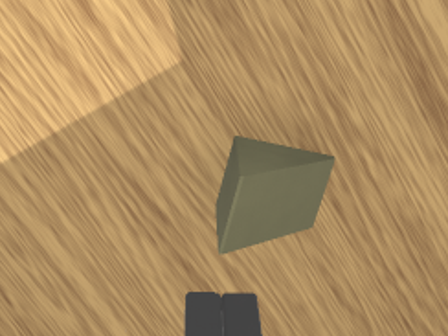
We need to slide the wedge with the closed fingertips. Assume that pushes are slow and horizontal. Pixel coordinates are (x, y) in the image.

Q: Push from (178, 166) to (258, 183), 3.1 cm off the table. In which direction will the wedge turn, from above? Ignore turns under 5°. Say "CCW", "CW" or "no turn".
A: CW

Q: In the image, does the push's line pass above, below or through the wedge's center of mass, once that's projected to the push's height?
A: Above it

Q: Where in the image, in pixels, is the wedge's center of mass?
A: (262, 192)

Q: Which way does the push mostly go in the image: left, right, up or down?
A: right
